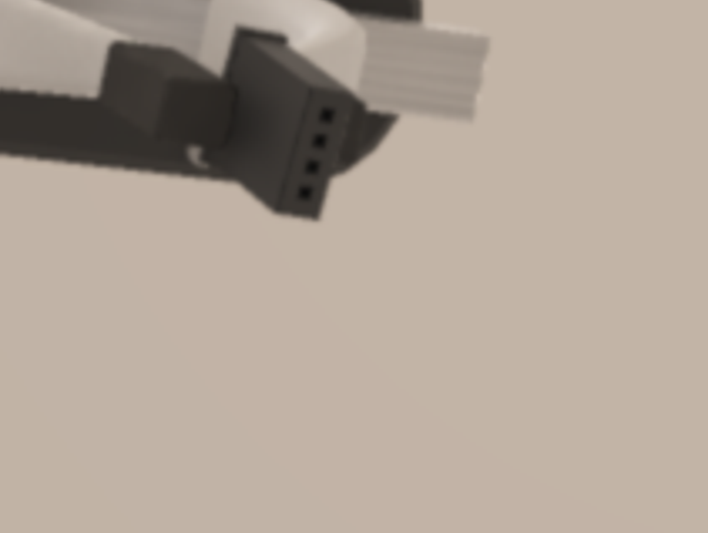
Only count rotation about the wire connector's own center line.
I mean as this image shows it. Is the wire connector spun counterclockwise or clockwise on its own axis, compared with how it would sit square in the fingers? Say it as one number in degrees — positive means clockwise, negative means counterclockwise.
3
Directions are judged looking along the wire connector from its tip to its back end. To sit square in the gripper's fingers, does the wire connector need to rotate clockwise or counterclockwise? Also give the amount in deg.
counterclockwise, 3°
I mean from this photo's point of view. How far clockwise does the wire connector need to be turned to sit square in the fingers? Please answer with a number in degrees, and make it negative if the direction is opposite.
-3
